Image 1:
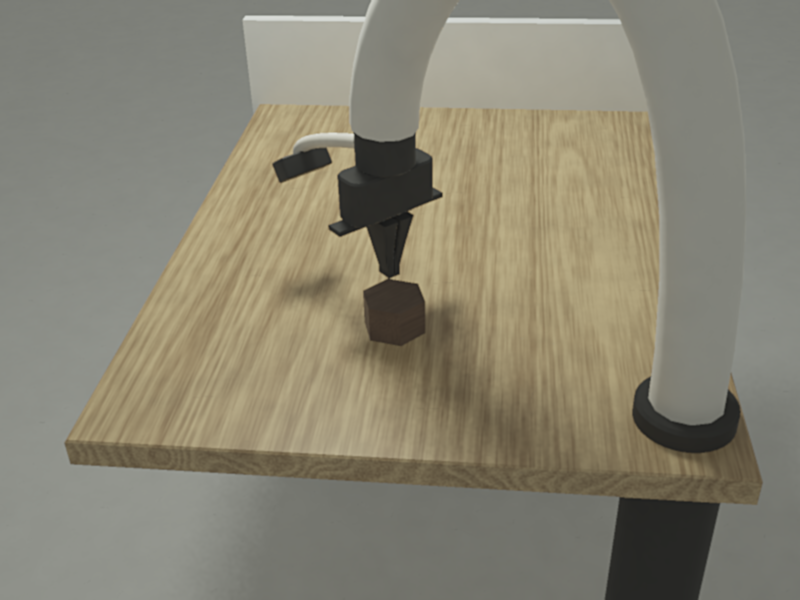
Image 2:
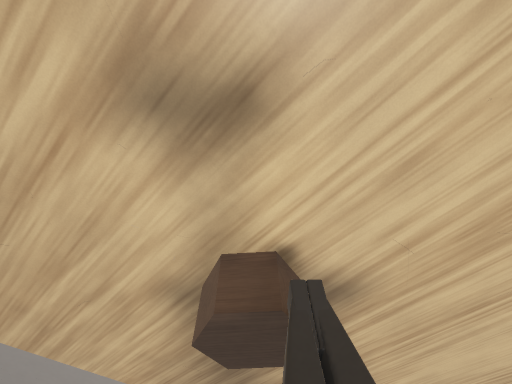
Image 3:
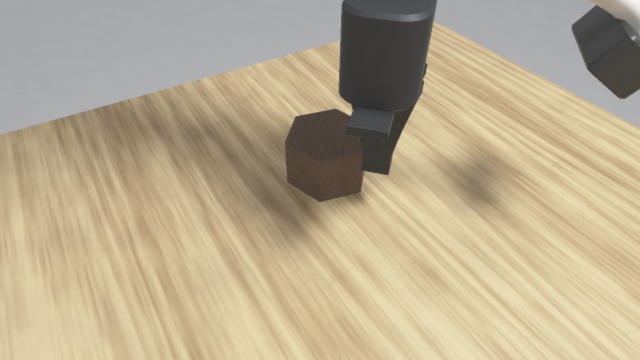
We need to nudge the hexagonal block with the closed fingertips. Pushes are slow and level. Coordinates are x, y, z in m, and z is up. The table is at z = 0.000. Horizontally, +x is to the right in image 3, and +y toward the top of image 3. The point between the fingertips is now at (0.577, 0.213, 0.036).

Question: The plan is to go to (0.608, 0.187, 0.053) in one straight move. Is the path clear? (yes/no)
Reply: yes
